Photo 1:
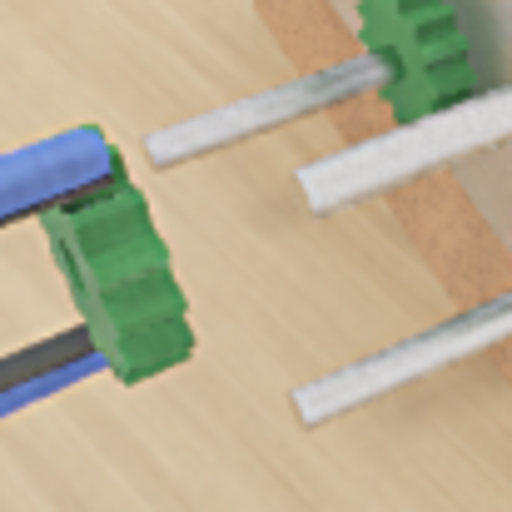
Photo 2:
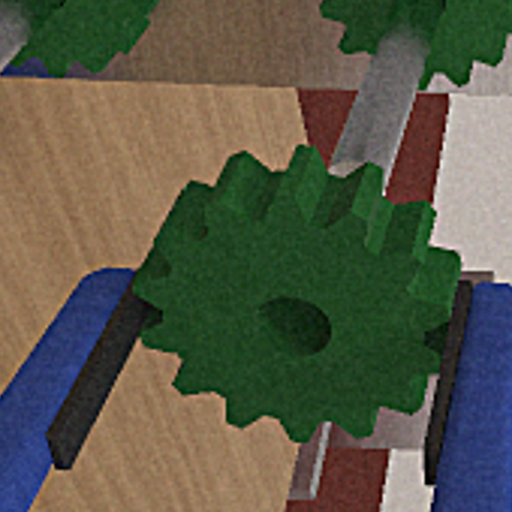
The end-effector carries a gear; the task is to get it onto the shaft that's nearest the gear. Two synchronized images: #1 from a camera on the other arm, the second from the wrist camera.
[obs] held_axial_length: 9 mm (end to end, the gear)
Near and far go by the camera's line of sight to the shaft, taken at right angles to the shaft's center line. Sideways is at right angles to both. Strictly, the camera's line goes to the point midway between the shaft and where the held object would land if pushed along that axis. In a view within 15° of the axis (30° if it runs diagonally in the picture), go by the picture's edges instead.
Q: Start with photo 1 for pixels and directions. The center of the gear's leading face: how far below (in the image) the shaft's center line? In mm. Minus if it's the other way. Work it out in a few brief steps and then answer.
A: Leading end at [140, 241], shaft at [300, 197]
Gap along the axis ≈ 21.4 mm
Pushed straight on, it lands at [290, 181]
Its miss has a component of 19.0 px toward the top of the picture
Scale that way ≈ 7.59 px/mm
Offset = 19.0 / 7.59 = 2.5 mm
Final answer: -2.5
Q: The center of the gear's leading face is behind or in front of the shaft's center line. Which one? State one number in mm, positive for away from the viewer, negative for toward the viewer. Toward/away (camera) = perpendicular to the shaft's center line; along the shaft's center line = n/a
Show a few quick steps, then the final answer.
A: Photo 1: leading end at [140, 241], shaft at [300, 197]
Photo 2: leading end at [312, 272], shaft at [354, 186]
Let g be the gap along the axis, d the offset away from photo 1's camera, and s the offset downward in photo 1
s ≈ -2.5 mm
In photo 1 it looks 21.0 mm out along the axis: 0.96 g + 0.28 d = 21.0
In photo 2 it looks -1.0 mm across the axis (right is positive): -0.97 d - 0.23 s = -1.0
Solving: g = 21.4 mm, d = 1.6 mm
Final answer: +1.6
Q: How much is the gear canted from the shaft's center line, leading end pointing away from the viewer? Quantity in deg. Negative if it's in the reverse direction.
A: 0
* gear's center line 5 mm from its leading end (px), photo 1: [103, 256]
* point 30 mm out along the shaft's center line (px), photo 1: [85, 284]
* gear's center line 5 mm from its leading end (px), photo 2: [302, 302]
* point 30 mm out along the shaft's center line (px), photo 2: [296, 346]
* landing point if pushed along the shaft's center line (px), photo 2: [352, 165]
